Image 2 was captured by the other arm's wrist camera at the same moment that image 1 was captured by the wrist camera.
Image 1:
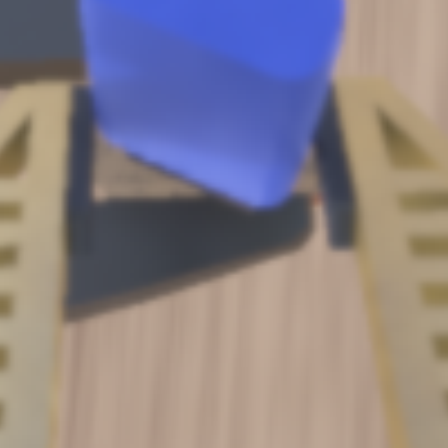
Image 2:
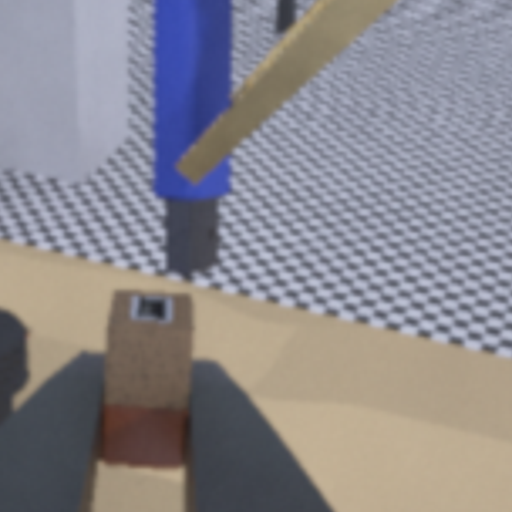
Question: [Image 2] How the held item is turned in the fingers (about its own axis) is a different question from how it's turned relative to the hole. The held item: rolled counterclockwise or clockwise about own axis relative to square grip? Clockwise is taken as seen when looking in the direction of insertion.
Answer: Clockwise

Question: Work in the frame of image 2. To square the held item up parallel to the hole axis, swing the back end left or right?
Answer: Right

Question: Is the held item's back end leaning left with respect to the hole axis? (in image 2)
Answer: Yes

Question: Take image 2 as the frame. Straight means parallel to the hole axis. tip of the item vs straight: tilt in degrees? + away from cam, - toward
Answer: -5°

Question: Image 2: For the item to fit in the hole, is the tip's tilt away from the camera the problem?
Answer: No

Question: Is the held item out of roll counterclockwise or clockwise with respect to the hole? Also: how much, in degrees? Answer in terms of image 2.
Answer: Clockwise, 25 deg
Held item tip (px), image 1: (199, 162)
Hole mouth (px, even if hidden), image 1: (203, 105)
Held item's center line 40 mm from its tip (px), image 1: (209, 40)
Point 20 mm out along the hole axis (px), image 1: (184, 64)
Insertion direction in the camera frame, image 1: [0.09, 0.33, 0.94]
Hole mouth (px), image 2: (152, 308)
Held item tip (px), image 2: (192, 270)
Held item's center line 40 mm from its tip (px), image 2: (194, 15)
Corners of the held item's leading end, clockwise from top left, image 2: (163, 274), (194, 264), (219, 266), (190, 276)
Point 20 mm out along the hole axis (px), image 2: (160, 186)
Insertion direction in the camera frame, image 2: [-0.07, 0.96, 0.25]
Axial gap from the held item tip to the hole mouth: 7 mm
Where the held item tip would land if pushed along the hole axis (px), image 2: (189, 310)
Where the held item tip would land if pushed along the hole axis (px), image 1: (204, 172)

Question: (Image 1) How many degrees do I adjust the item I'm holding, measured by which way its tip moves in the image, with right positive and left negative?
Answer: 5°

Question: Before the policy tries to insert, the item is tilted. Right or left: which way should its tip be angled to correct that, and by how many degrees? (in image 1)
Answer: Right, 5 degrees

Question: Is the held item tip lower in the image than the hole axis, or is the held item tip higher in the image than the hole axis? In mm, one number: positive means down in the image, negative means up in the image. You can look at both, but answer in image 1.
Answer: 6

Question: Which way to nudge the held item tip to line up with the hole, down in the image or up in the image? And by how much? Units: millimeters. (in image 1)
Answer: Up, 6 mm
